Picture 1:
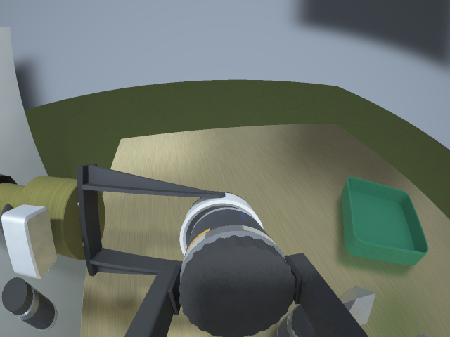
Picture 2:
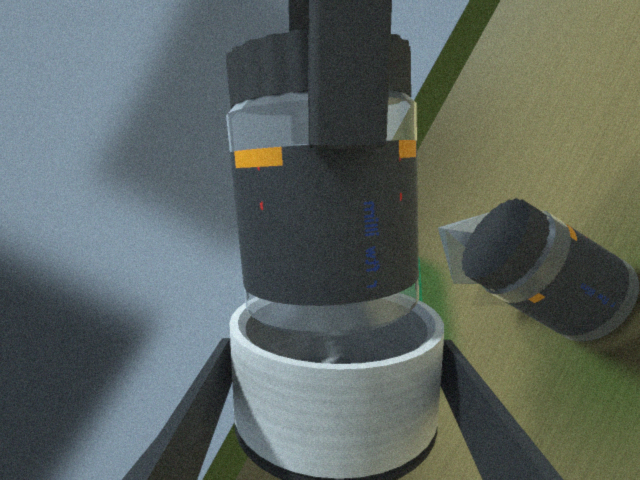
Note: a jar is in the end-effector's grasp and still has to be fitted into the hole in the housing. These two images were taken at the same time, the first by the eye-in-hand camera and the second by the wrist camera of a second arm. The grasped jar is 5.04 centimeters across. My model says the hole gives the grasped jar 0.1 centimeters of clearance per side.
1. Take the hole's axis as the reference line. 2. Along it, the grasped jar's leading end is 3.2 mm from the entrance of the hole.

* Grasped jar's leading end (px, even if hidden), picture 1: (226, 241)
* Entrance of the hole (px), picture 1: (222, 241)
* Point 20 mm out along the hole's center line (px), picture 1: (224, 253)
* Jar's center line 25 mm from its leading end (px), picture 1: (229, 256)
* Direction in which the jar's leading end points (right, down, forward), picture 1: [-0.06, -0.01, 1.00]
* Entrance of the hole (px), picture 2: (335, 315)
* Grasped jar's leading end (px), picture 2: (332, 301)
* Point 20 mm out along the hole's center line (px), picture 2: (336, 249)
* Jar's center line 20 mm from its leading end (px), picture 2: (328, 236)
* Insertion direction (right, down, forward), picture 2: [0.00, 0.98, 0.20]
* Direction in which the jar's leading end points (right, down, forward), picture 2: [0.06, 0.98, 0.20]
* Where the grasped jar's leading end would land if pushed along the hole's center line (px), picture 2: (331, 312)
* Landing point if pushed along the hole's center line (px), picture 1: (226, 240)

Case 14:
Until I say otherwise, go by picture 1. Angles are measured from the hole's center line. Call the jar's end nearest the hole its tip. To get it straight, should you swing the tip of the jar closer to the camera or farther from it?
closer

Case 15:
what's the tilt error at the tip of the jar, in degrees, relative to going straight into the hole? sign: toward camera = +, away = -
-3°

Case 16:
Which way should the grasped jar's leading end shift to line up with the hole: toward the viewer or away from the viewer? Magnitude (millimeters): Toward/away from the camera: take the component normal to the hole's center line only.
0.6 mm away
